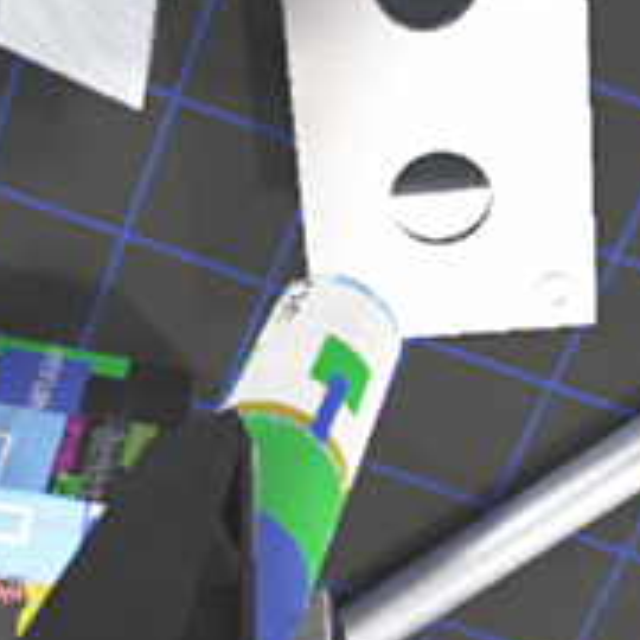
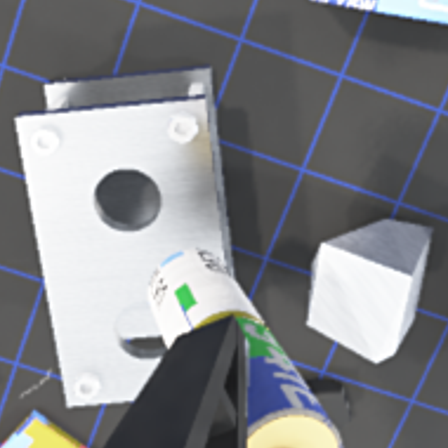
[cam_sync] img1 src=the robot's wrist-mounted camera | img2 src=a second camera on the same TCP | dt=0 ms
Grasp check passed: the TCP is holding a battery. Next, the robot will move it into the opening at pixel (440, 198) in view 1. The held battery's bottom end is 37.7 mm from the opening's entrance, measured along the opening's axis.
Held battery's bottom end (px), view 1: x=338, y=326
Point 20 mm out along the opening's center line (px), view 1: x=459, y=260
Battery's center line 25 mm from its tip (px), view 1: x=273, y=468
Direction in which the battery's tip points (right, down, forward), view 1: [0.32, -0.33, 0.89]
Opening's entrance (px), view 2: x=127, y=200
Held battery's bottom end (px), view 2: x=189, y=287
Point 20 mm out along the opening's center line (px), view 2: x=113, y=241
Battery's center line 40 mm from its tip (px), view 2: x=259, y=418
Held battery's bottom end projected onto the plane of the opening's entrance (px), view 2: x=199, y=200
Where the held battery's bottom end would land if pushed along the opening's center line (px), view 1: x=329, y=197
